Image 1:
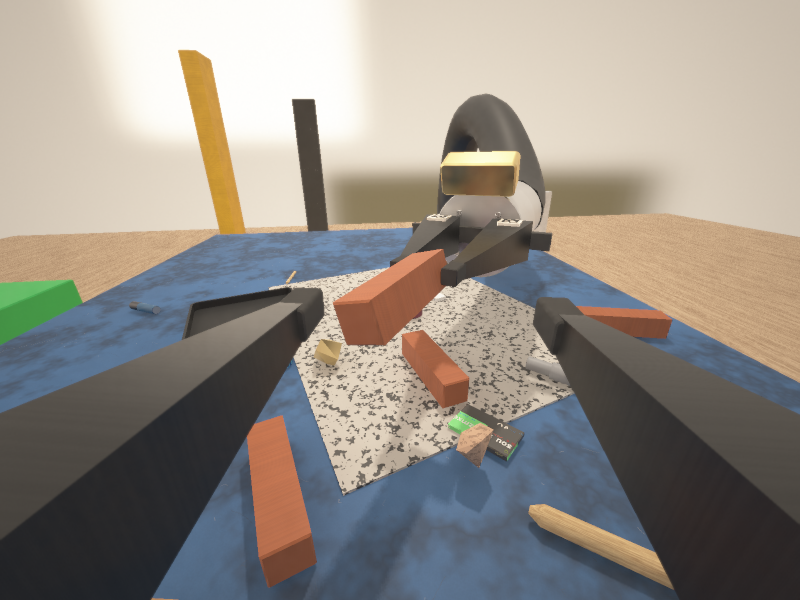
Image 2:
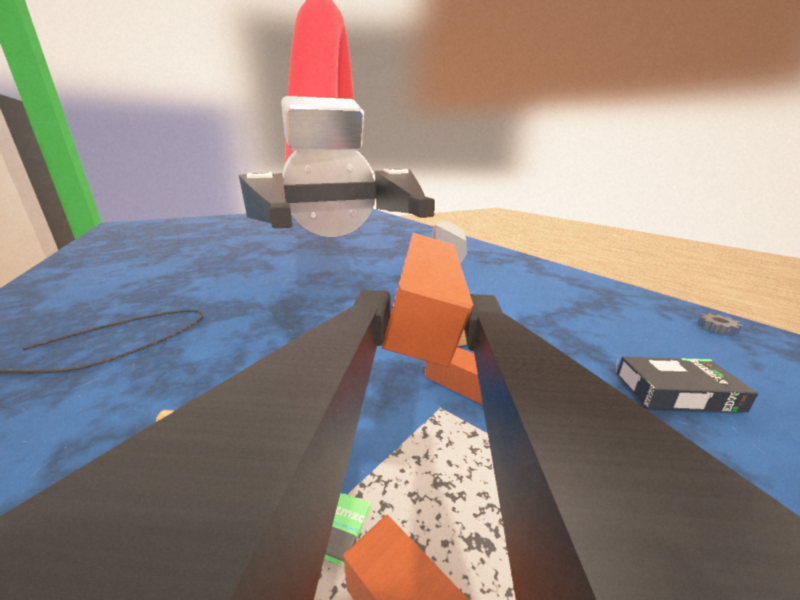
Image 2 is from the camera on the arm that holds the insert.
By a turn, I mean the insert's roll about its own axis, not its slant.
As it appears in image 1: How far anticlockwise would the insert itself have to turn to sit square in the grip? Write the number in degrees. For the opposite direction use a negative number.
-15
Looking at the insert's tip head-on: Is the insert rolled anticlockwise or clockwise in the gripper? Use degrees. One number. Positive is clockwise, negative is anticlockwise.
-15
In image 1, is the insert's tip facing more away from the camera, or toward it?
toward
